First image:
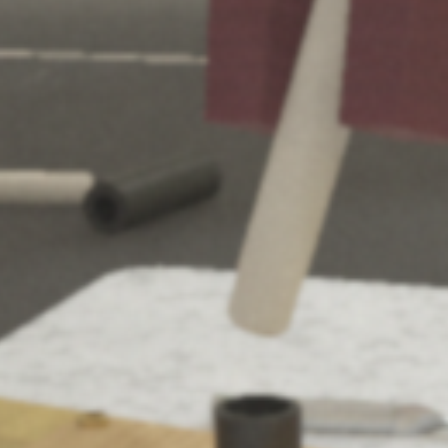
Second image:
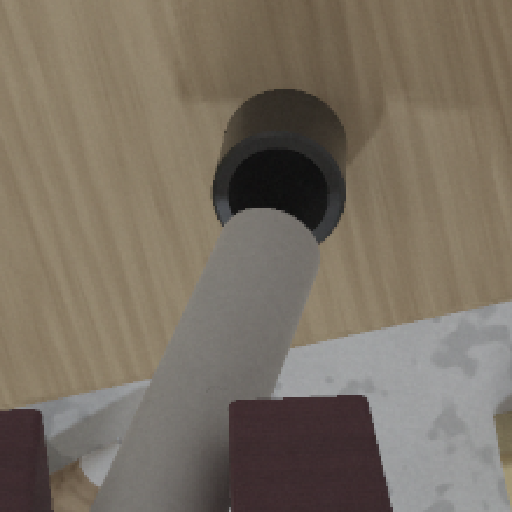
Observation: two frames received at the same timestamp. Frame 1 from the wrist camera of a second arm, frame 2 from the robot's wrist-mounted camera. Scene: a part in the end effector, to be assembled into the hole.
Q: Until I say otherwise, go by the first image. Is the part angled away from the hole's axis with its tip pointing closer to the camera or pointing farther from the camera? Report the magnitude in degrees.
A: closer, 2 degrees
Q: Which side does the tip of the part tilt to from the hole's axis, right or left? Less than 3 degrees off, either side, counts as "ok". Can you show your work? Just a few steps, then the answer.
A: Tip at (254, 329)
30 mm back along its center line: (317, 117)
If it were straight, that would be at (248, 108)
The difference has a component of 68.9 px right
At about 7.57 px/mm, that's 68.9 / 7.57 = 9.1 mm
Its rear end leans asin(9.1 / 30) = 18° that way, so its tip points left
So: left
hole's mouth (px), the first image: (257, 405)
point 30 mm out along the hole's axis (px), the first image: (251, 192)
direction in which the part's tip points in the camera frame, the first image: [-0.31, 0.89, 0.33]
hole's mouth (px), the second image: (278, 195)
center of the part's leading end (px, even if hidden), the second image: (273, 242)
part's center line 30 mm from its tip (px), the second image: (168, 492)
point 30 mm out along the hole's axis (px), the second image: (258, 341)
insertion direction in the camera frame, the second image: [0.04, -0.23, 0.97]
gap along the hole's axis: 11.0 mm
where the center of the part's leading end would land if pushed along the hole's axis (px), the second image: (279, 195)
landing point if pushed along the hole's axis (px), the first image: (256, 405)
